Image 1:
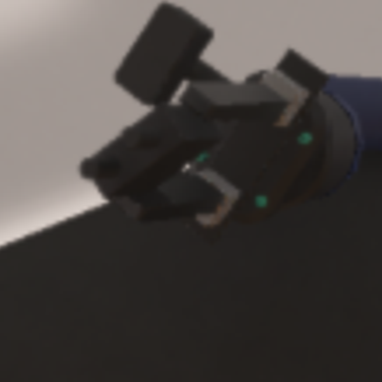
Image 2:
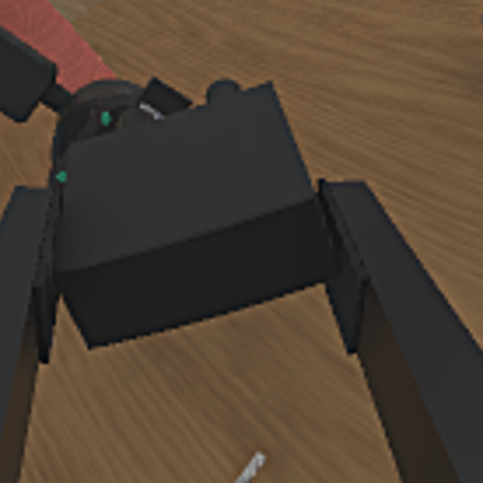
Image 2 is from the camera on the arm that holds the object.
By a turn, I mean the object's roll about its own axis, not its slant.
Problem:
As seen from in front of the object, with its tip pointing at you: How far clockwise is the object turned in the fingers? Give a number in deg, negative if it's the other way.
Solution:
19
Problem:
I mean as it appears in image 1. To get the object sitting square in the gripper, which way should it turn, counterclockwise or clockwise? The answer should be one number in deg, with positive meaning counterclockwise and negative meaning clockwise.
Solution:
19
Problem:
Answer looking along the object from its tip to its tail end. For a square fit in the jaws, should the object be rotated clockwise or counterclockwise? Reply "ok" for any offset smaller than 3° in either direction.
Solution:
counterclockwise
